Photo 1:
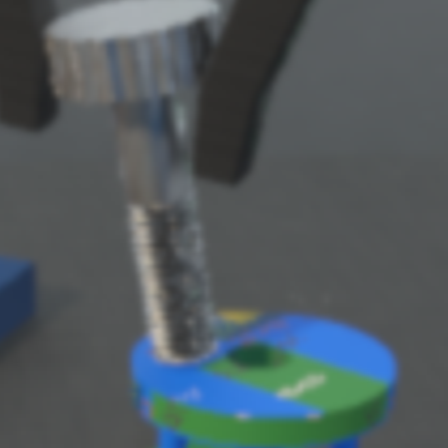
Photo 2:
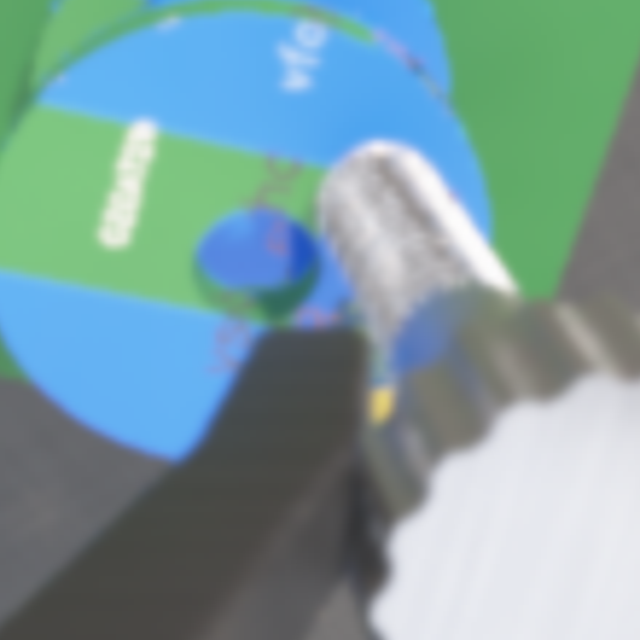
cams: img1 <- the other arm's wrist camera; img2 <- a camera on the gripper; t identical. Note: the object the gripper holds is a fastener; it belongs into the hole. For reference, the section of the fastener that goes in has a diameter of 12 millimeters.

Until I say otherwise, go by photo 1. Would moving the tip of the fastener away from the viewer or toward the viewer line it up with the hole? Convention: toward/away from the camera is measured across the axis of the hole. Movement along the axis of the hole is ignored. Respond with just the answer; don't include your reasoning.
Away
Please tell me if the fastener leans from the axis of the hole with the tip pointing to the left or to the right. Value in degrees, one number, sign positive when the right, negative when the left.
9.9
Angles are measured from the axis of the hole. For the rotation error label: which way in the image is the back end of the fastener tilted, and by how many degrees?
Left, 9.9°
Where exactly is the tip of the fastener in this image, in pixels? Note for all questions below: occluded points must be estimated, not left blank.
(185, 353)
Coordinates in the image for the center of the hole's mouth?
(259, 356)
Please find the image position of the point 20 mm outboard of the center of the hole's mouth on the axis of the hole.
(263, 251)
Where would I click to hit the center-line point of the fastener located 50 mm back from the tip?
(140, 78)
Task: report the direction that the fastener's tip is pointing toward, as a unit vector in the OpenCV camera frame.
[0.15, 0.85, 0.50]
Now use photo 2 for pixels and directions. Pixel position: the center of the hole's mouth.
(257, 268)
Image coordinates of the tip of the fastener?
(376, 200)
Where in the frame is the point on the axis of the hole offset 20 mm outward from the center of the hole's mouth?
(257, 384)
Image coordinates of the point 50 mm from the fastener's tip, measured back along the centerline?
(550, 491)
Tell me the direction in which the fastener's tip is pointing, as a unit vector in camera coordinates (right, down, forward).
[-0.28, -0.27, 0.92]
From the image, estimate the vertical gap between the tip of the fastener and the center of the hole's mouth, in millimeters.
1.1 mm
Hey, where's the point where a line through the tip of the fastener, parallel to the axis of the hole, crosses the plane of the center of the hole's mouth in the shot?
(376, 194)
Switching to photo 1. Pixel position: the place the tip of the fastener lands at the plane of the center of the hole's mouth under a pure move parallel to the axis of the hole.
(185, 359)
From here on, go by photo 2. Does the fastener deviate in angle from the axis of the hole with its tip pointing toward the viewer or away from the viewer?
Away
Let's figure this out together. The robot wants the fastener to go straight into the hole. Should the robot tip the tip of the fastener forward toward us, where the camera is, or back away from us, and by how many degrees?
Forward toward us, 3.1 degrees.
